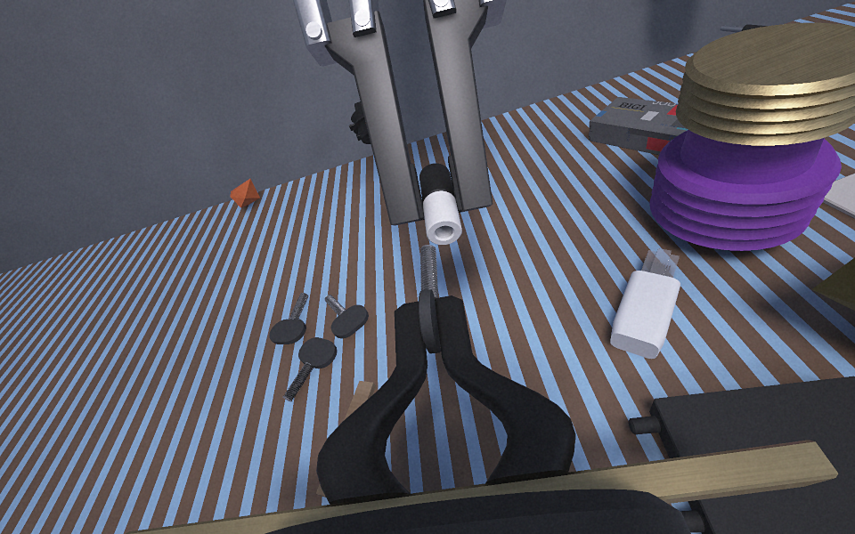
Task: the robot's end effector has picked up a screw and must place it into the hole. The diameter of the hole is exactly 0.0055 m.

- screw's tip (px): (428, 249)
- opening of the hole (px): (444, 233)
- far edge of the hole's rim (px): (445, 239)
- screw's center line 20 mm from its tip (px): (430, 306)
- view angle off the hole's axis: 45.3°
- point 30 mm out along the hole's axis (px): (458, 316)
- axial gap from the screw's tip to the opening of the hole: 2.8 mm
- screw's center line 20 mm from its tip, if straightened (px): (434, 302)
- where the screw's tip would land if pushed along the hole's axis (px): (427, 242)
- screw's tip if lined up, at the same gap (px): (445, 239)
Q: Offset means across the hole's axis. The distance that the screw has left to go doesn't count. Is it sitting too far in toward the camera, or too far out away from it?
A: Too far out away from it
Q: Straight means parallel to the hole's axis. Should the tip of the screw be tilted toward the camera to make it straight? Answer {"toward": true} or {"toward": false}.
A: {"toward": false}
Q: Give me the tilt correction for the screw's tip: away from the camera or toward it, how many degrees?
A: Away from the camera, 4.9°
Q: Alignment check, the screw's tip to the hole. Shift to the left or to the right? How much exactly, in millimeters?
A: 5.7 mm right
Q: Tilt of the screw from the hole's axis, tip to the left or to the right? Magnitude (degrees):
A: 4.4° right
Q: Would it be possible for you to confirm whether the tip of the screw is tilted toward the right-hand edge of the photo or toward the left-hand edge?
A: It is tilted toward the right-hand edge.
